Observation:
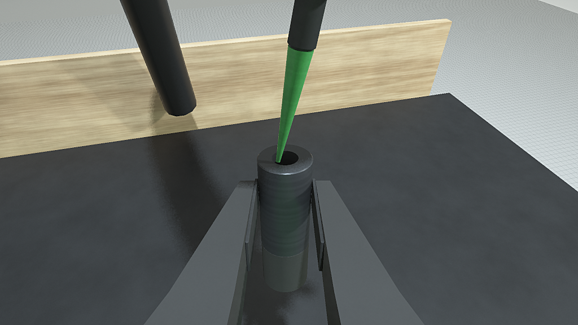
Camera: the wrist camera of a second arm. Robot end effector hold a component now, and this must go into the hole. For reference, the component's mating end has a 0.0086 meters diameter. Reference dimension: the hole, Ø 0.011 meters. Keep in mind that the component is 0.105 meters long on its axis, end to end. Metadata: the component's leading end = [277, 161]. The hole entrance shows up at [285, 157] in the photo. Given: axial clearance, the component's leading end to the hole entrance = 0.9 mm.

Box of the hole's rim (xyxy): [271, 150, 298, 165]
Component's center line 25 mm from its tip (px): [289, 103]
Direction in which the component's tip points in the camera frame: [-0.18, 0.81, 0.56]
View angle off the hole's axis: 58 degrees
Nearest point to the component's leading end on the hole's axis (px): [285, 156]
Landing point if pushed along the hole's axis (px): [278, 163]
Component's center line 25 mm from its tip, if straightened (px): [277, 102]
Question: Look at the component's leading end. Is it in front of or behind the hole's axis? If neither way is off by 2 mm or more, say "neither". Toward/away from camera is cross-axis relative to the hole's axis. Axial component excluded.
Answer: In front
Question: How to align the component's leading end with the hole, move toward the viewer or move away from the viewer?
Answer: Away
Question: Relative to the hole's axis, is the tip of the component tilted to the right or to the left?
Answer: Left
